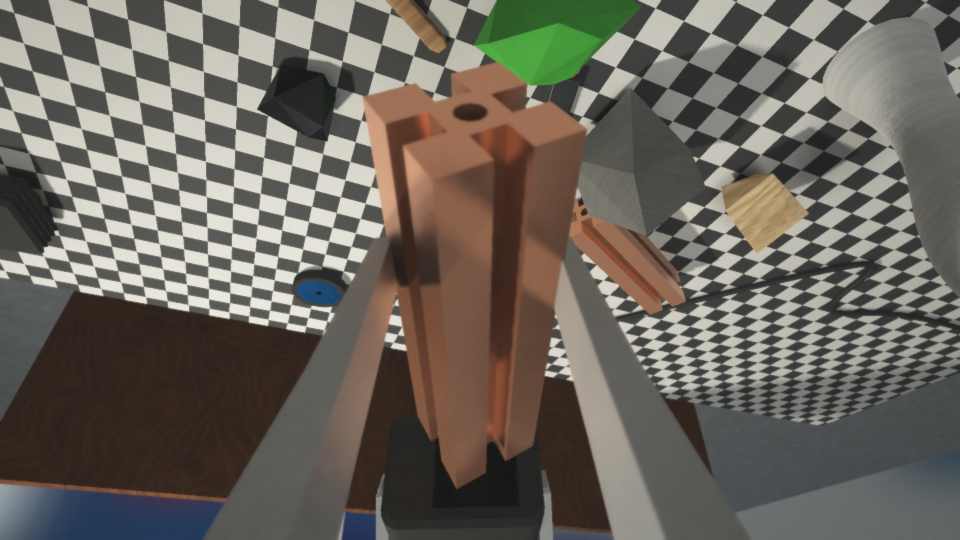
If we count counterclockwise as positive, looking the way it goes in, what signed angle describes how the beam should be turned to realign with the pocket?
-29°
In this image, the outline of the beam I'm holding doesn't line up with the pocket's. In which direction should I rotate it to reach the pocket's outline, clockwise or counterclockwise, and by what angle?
Clockwise, 29°.
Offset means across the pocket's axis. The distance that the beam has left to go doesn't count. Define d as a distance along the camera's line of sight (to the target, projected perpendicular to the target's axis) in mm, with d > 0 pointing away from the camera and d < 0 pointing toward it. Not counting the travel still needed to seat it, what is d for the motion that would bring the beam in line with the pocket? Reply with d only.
-4.7
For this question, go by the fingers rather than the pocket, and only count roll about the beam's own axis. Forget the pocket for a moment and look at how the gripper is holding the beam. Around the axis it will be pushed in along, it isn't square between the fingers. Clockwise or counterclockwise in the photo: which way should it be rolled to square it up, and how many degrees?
clockwise, 29 degrees
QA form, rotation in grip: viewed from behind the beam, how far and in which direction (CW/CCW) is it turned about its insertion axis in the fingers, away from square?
29° CCW
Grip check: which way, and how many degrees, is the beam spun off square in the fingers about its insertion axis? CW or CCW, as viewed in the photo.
CCW 29°
